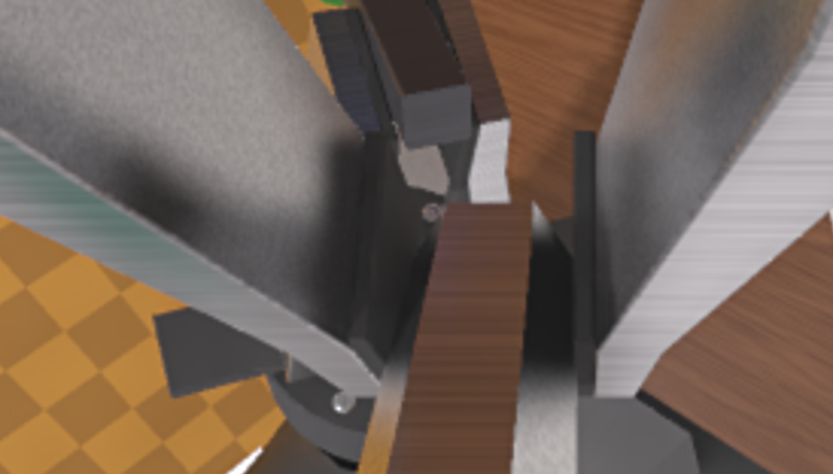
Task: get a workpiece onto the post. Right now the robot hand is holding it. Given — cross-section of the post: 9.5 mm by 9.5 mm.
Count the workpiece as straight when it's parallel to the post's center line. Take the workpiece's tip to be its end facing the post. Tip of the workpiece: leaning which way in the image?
Right

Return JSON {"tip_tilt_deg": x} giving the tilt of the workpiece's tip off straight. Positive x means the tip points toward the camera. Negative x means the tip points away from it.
{"tip_tilt_deg": -19}

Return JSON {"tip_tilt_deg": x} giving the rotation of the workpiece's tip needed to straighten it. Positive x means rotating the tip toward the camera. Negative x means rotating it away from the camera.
{"tip_tilt_deg": 19}

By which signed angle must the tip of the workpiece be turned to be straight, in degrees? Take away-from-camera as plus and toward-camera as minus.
-19°

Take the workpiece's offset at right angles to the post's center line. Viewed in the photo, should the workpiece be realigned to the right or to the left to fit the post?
Right

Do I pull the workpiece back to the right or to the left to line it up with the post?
right
